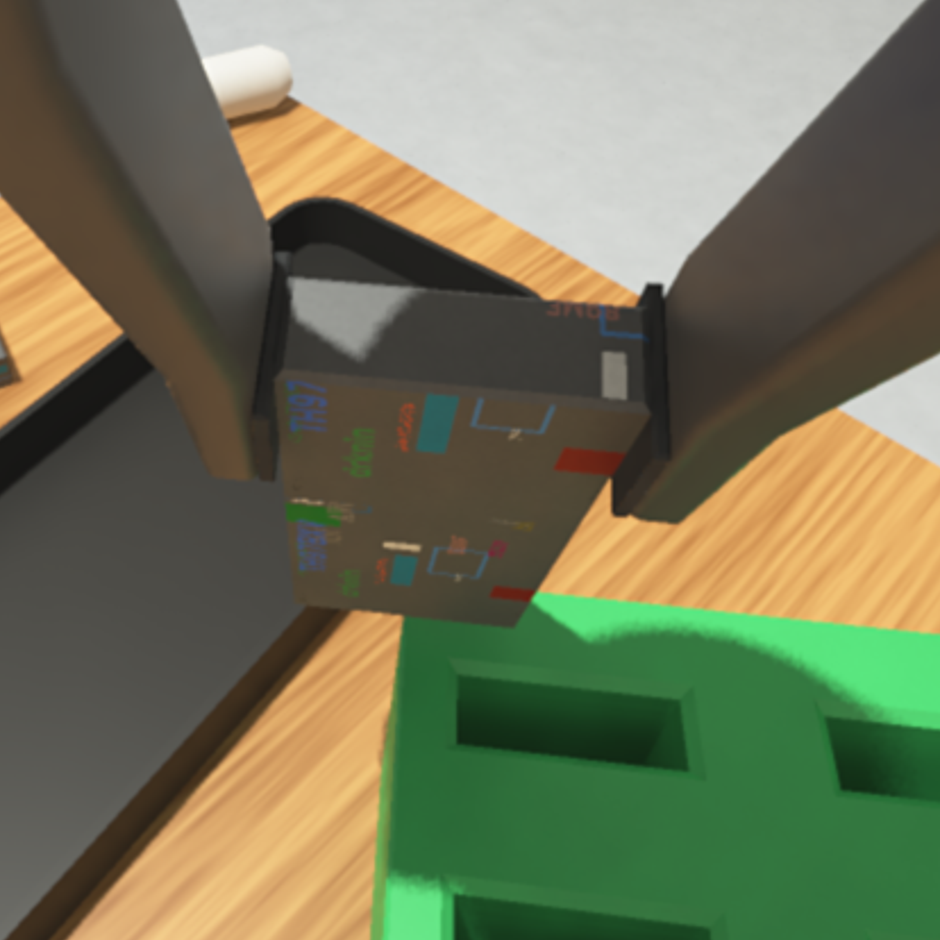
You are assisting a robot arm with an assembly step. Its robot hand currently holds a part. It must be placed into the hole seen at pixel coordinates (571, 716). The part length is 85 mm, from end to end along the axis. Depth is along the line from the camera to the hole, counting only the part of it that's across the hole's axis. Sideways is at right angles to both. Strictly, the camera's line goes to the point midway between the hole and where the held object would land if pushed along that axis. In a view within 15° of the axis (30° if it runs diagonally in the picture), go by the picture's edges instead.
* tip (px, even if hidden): (405, 582)
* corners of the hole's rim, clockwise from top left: (458, 668), (682, 694), (692, 767), (457, 739)
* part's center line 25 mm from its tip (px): (416, 534)
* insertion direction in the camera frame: [0.02, 0.69, 0.73]
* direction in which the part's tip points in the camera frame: [0.04, 0.45, 0.89]

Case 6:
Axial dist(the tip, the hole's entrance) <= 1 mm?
no
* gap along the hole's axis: 10.6 mm
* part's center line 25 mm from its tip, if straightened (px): (417, 492)

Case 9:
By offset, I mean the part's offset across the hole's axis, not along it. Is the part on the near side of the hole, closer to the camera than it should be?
No

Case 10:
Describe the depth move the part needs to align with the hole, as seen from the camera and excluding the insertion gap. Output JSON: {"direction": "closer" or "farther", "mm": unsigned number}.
{"direction": "closer", "mm": 8.5}

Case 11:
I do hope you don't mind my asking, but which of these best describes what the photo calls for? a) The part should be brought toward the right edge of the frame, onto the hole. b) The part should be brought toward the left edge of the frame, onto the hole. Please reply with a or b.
a

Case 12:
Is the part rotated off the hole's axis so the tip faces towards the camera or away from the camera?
away

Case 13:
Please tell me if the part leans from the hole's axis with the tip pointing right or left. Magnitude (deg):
4° left

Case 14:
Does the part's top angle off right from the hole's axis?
yes
